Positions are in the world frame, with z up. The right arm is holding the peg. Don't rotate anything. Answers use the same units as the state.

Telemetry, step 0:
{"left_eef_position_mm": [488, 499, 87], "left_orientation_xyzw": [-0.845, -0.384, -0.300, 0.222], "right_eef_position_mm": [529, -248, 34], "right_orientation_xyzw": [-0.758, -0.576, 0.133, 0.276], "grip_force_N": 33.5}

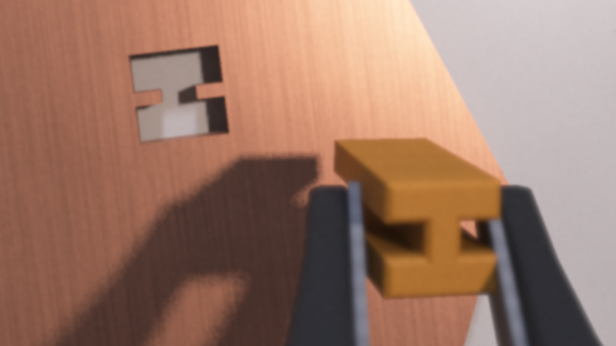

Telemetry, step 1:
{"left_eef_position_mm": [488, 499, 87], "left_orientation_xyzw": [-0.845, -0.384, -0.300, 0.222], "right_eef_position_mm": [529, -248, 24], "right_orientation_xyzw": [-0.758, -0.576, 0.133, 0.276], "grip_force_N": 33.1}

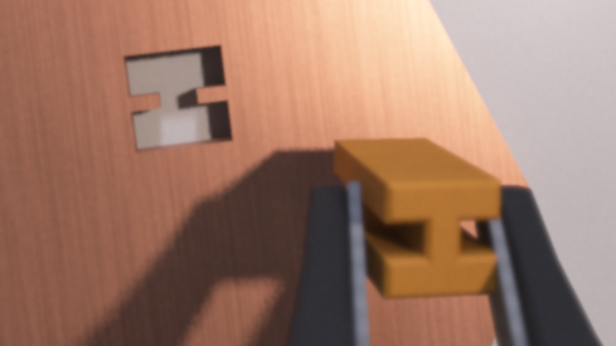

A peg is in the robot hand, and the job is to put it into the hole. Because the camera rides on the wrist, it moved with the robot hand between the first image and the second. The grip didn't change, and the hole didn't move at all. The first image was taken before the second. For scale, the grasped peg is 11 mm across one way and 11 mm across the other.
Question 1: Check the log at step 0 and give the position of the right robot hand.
[529, -248, 34]

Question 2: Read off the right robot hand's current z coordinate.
24

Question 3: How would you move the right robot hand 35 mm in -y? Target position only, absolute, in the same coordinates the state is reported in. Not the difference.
[529, -283, 24]
